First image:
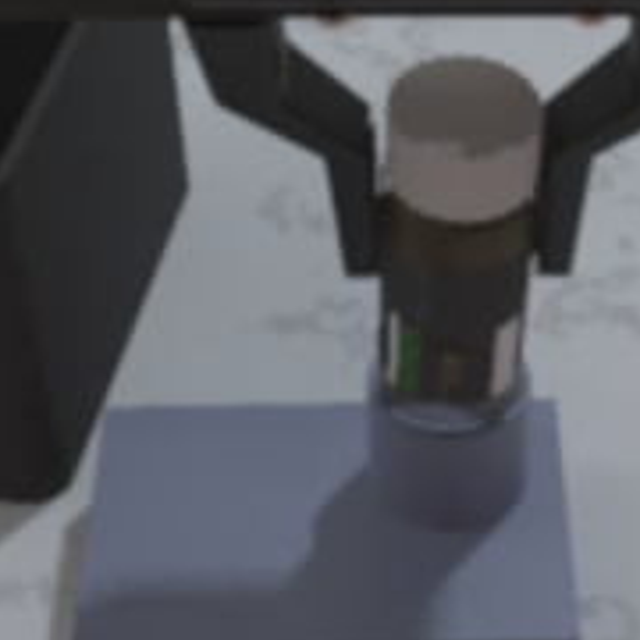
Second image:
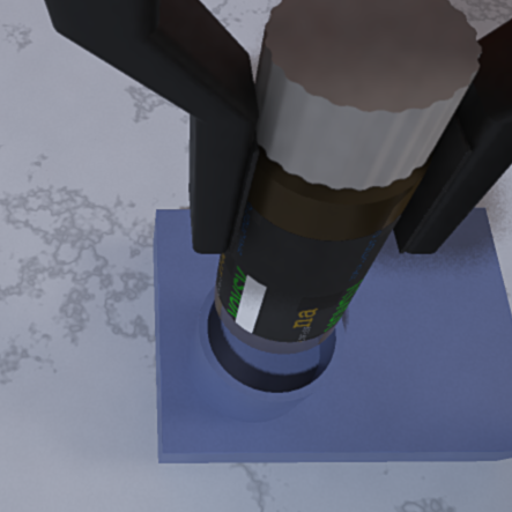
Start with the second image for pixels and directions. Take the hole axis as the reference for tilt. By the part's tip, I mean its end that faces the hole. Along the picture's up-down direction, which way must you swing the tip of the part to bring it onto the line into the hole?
Upward
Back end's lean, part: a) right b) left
b
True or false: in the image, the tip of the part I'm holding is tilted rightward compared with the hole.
True
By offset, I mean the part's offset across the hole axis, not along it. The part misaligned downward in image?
No
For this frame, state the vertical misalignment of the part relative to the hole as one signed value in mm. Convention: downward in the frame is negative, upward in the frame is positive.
+4.4 mm
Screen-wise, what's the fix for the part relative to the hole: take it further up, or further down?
Take it further down on the screen.
